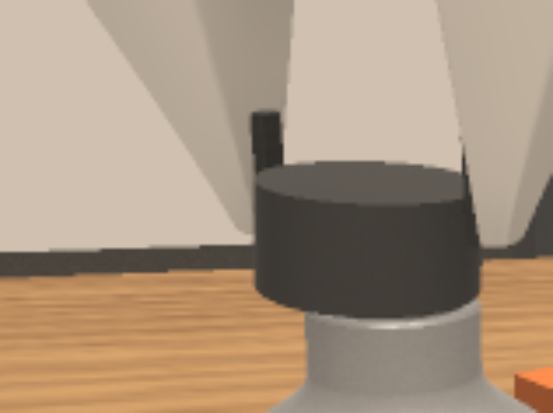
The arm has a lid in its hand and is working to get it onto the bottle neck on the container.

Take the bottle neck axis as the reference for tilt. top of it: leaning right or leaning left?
right
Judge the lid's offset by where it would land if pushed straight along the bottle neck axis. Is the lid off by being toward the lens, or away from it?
Toward the lens, 4 mm.
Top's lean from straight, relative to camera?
2.5° toward the camera.
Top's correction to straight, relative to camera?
2.5° away from the camera.
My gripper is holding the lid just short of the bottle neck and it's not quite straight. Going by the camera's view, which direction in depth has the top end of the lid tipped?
Toward the camera
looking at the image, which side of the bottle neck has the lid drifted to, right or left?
left
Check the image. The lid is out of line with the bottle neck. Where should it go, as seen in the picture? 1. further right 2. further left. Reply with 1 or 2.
1
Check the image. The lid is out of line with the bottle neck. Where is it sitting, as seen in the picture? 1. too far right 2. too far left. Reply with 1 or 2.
2
